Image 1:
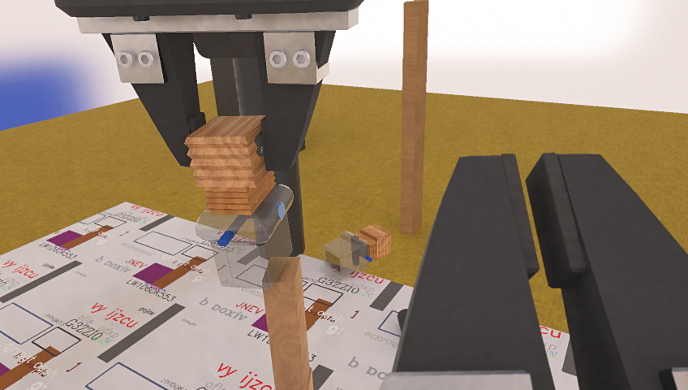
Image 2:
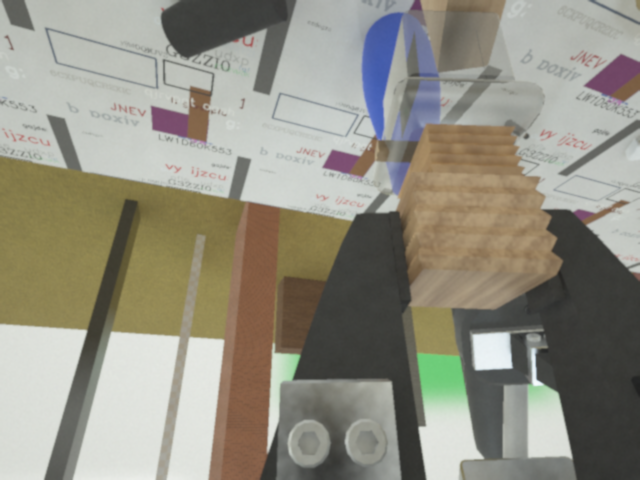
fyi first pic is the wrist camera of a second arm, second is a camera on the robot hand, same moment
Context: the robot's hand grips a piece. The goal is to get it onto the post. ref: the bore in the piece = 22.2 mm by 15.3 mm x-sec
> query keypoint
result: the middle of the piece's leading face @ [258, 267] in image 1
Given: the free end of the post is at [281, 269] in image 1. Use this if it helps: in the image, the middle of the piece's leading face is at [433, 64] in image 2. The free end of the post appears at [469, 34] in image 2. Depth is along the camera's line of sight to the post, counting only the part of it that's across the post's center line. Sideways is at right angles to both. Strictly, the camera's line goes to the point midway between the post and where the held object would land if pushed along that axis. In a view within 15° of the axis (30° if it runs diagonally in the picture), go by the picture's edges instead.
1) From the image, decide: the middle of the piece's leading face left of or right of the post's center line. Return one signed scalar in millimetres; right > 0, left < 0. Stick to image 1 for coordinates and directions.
-10.1
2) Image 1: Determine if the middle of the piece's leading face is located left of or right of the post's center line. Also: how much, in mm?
10.1 mm left
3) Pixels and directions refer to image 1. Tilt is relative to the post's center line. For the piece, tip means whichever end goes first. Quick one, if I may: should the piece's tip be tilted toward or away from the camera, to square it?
Toward
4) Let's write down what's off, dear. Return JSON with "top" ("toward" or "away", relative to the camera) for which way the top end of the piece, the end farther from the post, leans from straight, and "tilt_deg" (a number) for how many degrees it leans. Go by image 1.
{"top": "toward", "tilt_deg": 2}
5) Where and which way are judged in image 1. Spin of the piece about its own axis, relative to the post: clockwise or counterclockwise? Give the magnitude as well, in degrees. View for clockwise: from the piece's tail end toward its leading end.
10° clockwise
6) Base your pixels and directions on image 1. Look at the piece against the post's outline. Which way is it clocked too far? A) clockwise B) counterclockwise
A
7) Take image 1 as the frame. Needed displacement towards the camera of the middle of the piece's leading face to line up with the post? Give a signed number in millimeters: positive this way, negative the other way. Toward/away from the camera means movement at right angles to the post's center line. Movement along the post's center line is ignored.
-2.1
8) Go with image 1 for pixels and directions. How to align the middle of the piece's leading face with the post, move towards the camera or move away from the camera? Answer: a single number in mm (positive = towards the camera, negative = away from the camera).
-2.1
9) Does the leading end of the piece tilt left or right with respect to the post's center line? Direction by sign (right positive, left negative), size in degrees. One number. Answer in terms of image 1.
+3
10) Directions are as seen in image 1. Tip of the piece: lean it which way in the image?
Left
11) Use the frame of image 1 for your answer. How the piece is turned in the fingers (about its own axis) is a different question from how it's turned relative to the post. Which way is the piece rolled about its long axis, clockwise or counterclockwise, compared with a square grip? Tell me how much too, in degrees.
1° clockwise
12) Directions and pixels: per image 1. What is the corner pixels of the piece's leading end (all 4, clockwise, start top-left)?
[247, 247], [293, 249], [271, 290], [219, 286]
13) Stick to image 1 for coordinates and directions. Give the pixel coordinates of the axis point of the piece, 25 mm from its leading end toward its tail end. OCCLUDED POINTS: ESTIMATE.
[248, 217]
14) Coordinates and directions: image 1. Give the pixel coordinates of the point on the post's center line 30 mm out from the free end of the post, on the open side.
[275, 208]
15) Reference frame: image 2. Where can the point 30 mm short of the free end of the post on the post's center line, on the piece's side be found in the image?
[495, 116]
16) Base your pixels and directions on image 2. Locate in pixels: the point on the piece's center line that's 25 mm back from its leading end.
[443, 136]
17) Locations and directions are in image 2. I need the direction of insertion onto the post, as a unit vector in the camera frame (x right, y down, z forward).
[-0.01, -0.88, 0.47]
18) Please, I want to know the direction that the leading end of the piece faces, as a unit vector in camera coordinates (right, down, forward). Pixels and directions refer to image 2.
[0.04, -0.91, 0.42]
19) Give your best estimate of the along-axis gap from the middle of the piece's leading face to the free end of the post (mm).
3.9
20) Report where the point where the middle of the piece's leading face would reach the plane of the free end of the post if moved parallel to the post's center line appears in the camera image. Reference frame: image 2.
[431, 55]
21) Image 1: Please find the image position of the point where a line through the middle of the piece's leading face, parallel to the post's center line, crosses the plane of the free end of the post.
[259, 274]
